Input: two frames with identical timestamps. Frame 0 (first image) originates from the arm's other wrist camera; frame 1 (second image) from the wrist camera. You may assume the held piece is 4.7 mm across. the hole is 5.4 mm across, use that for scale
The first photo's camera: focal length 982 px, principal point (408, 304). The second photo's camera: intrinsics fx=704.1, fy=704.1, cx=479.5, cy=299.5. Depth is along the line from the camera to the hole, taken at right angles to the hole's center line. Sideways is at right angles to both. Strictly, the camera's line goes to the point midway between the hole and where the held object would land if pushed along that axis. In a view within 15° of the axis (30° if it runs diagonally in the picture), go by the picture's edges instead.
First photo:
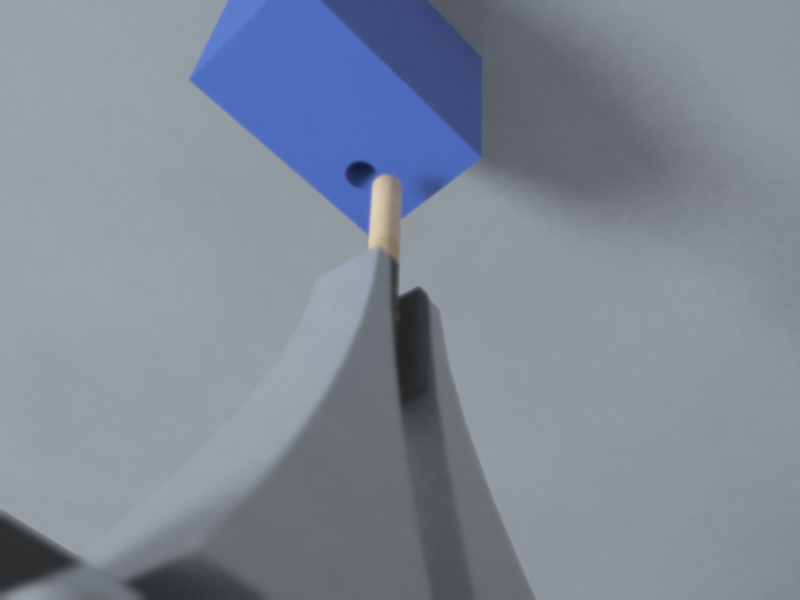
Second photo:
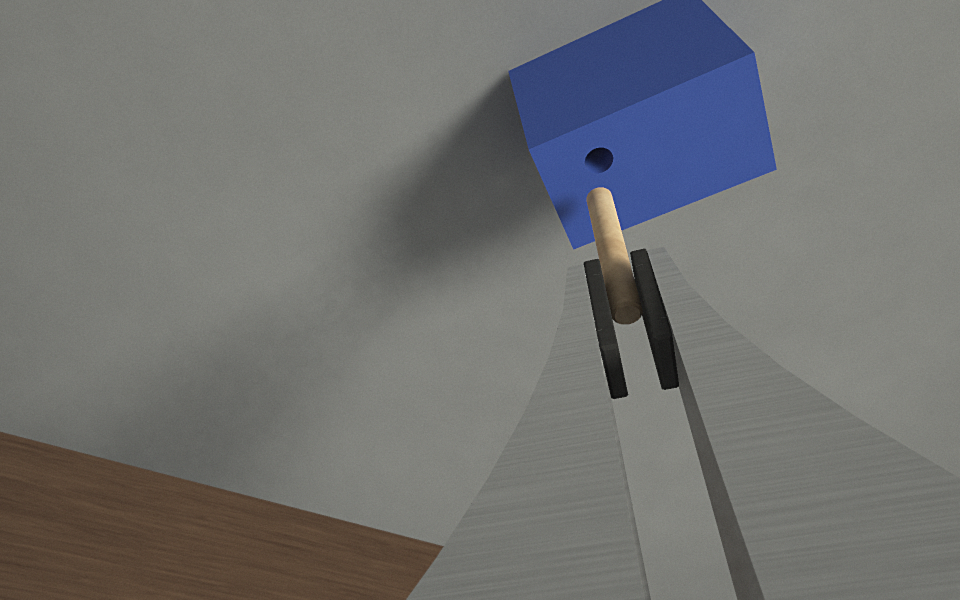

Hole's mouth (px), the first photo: (361, 174)
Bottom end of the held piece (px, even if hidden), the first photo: (387, 185)
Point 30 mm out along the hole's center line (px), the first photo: (341, 286)
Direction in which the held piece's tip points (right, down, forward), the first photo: [0.01, -0.68, 0.73]
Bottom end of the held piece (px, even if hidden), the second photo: (598, 197)
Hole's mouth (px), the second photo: (598, 160)
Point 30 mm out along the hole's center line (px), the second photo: (638, 255)
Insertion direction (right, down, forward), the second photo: [-0.07, -0.63, 0.77]
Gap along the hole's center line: 4.8 mm
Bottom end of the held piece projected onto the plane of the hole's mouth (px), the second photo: (593, 183)
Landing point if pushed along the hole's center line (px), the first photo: (389, 169)

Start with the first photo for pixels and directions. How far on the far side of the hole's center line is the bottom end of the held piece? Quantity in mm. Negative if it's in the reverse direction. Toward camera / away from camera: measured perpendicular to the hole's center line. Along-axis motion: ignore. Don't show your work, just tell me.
-1.9

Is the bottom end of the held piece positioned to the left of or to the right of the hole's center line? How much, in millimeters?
4.5 mm right

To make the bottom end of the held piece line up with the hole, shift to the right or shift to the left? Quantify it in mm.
4.5 mm left

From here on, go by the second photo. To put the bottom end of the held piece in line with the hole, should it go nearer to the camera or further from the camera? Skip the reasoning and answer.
Nearer

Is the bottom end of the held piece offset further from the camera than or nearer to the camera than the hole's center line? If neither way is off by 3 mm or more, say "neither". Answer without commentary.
Further
